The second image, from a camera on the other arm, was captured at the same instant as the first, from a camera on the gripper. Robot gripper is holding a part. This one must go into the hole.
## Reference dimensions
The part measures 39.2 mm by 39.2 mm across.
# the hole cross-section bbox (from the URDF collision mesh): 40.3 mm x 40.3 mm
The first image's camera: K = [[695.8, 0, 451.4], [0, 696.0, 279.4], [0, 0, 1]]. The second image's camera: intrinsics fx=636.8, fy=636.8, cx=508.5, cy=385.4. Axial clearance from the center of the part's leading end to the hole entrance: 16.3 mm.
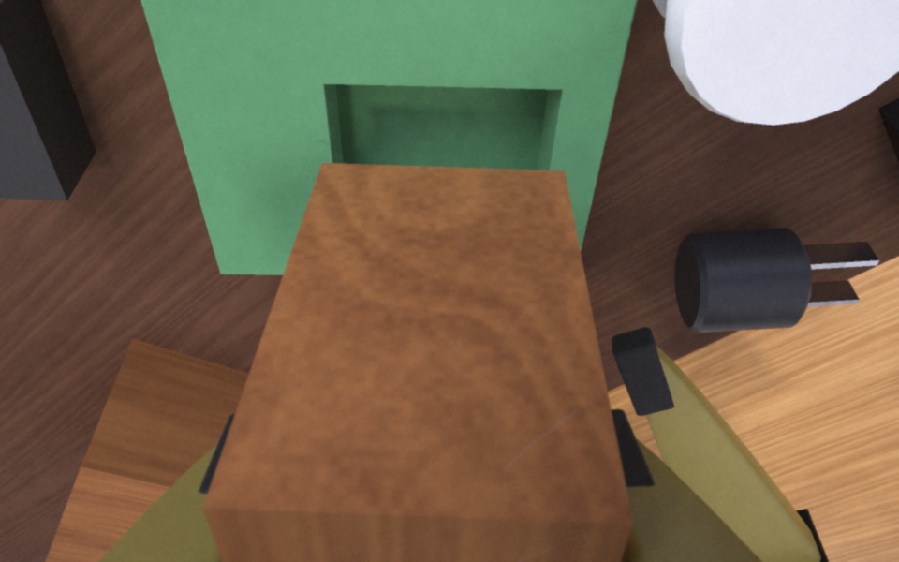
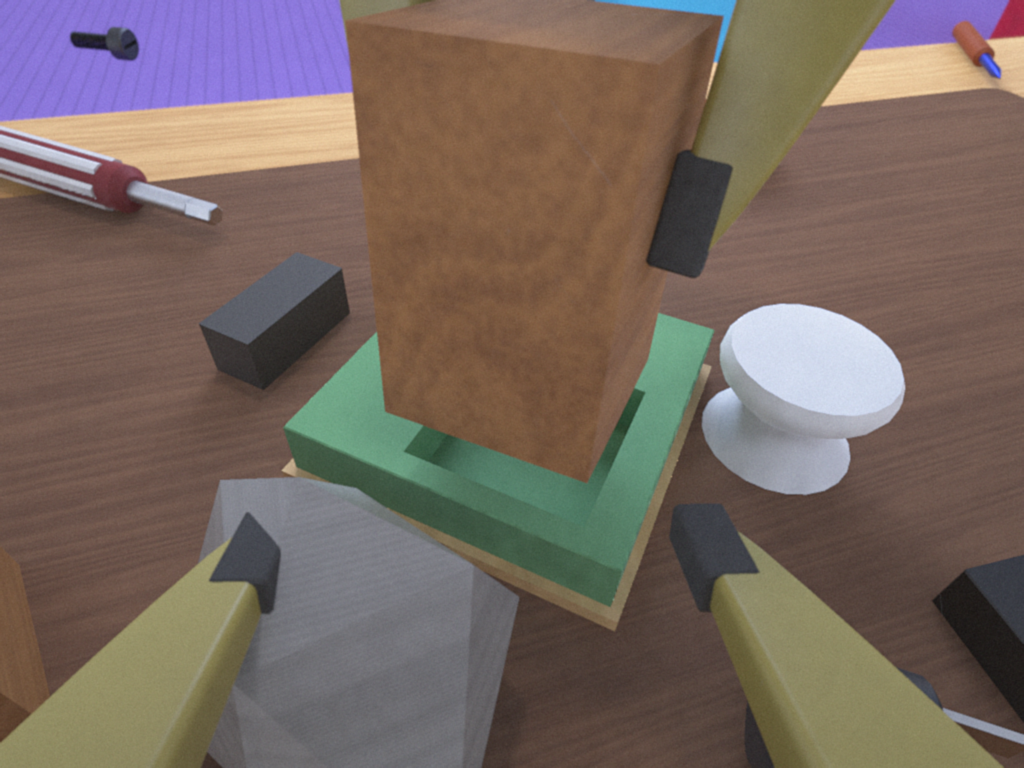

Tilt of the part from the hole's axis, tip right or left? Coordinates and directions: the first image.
Right
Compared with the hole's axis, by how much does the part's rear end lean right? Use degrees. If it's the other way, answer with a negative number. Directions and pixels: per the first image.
-2
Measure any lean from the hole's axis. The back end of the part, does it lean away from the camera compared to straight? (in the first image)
No
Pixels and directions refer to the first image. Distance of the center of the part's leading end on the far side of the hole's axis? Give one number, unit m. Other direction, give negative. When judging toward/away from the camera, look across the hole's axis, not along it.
0.0055
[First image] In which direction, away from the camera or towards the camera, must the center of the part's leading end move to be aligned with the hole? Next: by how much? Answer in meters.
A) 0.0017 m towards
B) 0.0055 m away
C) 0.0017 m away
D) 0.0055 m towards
D
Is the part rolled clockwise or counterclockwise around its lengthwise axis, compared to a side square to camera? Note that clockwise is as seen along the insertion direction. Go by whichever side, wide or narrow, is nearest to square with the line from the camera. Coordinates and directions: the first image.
Counterclockwise
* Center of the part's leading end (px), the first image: (441, 263)
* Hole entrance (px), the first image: (441, 182)
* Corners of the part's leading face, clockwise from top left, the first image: (321, 162), (564, 170), (540, 345), (340, 338)
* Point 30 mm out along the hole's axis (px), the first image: (441, 298)
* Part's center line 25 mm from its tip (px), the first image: (435, 364)
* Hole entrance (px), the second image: (530, 420)
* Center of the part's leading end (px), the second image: (525, 384)
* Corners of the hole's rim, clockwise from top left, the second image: (490, 338), (645, 392), (584, 526), (403, 451)
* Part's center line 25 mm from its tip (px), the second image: (533, 269)
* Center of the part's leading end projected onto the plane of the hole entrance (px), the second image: (521, 437)
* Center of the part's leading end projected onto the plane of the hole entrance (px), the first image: (441, 204)
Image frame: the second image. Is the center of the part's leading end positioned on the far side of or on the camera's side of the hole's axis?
Camera's side
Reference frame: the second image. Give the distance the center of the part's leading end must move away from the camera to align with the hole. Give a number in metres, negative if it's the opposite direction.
0.0052
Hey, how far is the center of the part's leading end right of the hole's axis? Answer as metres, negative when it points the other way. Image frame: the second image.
-0.0018
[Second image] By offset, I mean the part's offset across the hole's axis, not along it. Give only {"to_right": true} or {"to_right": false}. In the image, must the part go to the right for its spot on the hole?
{"to_right": true}
